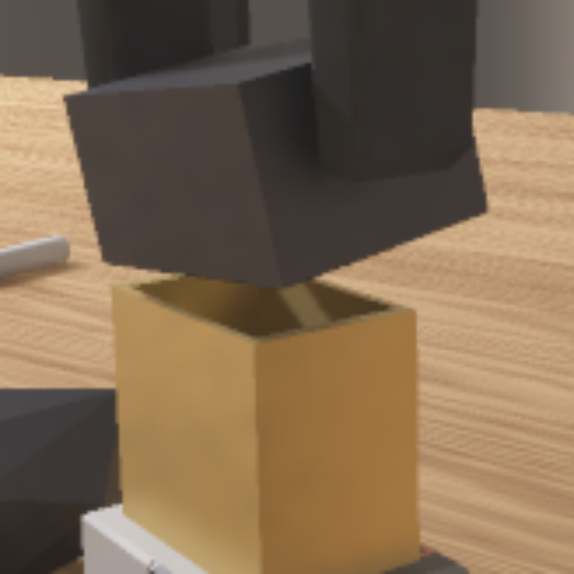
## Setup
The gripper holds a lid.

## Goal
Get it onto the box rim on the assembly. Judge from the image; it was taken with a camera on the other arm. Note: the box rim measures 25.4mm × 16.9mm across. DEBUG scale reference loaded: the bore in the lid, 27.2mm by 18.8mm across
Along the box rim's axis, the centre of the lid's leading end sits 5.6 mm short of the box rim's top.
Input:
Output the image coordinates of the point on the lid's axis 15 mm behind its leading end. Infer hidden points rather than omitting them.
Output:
[249, 76]
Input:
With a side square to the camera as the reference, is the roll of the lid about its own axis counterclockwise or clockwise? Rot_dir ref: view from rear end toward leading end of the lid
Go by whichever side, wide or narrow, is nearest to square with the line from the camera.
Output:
Counterclockwise
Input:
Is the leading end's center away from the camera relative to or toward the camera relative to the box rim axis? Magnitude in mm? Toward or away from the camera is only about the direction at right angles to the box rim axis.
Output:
Toward, 2.0 mm
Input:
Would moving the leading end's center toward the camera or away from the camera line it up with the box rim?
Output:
Away
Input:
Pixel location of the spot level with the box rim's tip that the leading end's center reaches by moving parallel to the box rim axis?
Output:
[287, 301]
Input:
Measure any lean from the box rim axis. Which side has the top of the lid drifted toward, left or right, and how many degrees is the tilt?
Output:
Left, 11°
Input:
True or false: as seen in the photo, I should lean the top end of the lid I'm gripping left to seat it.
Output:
False
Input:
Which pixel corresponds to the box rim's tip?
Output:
[256, 297]
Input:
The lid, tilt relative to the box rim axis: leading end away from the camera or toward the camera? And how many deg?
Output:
Toward, 1°
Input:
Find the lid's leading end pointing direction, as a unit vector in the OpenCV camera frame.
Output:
[0.22, 0.96, 0.18]
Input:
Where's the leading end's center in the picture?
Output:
[285, 240]
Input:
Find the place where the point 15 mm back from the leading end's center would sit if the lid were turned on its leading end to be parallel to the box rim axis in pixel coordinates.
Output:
[281, 73]
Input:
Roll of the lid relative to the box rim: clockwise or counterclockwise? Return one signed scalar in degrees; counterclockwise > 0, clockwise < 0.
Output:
1
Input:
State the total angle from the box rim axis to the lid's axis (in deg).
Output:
11°
